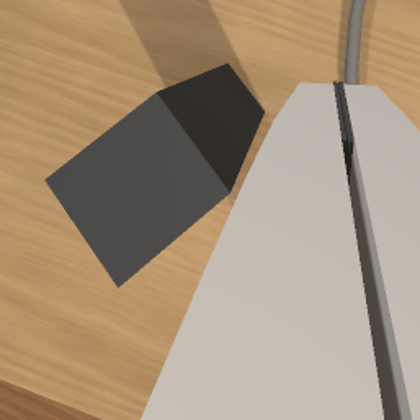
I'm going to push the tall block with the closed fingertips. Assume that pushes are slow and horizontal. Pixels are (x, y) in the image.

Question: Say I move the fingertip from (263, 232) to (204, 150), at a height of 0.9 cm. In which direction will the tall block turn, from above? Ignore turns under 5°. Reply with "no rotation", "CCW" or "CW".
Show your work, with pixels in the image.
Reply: In the image, it goes mostly up.
The center of mass is at (193, 133). Projected to the push's height, it's at (215, 113).
The push's line passes left of the center of mass.
Pushing up, left of the center of mass, turns it clockwise.
Answer: CW
